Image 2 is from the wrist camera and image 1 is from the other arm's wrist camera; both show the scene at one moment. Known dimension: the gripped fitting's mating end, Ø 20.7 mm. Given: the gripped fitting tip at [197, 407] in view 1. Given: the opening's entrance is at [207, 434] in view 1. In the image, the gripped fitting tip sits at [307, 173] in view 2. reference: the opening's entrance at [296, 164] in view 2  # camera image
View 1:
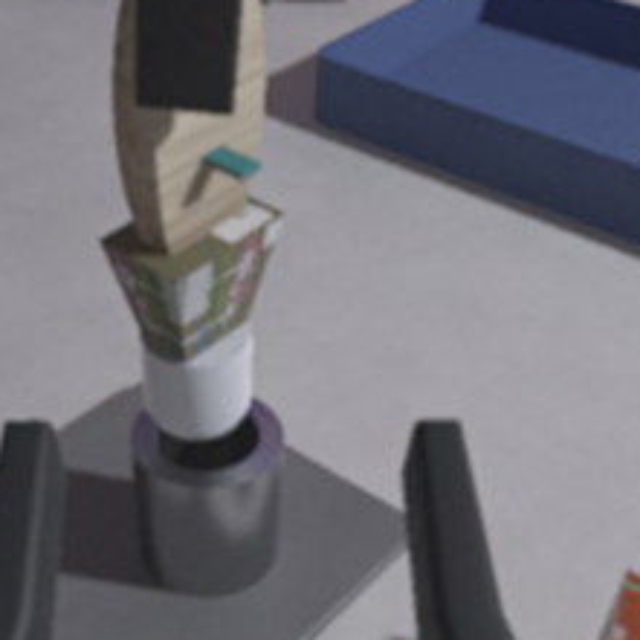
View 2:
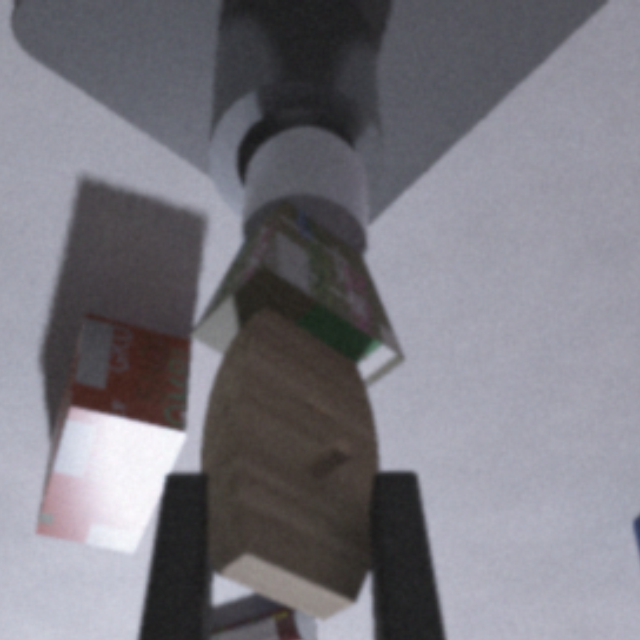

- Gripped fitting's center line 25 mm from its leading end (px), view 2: [302, 273]
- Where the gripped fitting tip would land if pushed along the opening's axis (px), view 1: [197, 428]
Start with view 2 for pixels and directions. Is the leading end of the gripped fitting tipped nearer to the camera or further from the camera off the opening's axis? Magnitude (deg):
0°
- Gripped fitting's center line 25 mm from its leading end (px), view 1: [194, 304]
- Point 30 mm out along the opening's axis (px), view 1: [206, 308]
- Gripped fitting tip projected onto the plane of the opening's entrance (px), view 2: [306, 154]
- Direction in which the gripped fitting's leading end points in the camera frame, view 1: [-0.03, 0.67, 0.74]
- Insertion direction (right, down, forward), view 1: [-0.03, 0.70, 0.71]
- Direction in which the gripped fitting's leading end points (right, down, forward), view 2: [0.02, -0.84, 0.54]
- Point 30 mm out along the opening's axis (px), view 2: [298, 282]
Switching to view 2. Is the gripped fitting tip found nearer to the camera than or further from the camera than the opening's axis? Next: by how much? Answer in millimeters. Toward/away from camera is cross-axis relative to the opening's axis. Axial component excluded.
2.1 mm nearer
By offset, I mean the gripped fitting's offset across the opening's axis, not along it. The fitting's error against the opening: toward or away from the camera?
Toward
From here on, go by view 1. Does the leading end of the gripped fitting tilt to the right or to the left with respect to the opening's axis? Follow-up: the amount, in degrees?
0°
